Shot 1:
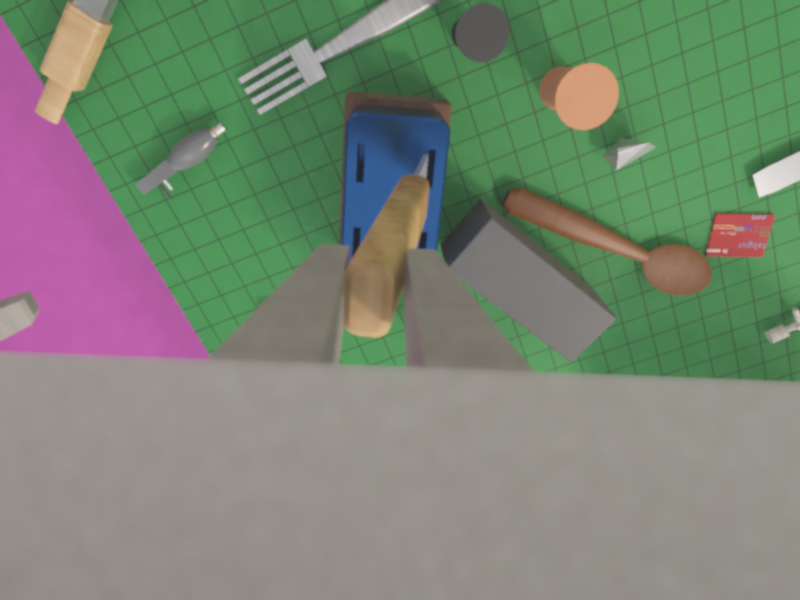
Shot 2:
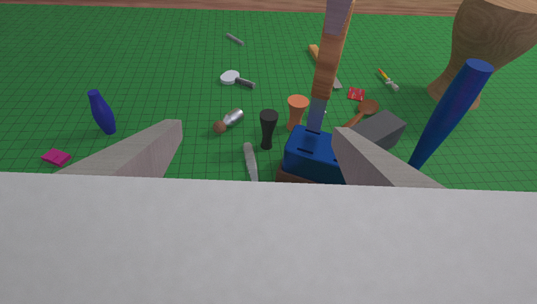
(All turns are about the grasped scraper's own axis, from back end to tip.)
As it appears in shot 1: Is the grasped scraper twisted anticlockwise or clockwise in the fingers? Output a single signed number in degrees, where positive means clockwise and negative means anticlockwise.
1

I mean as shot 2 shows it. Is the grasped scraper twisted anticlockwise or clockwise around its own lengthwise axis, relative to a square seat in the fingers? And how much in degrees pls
1° clockwise

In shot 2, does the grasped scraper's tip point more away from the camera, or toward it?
Away
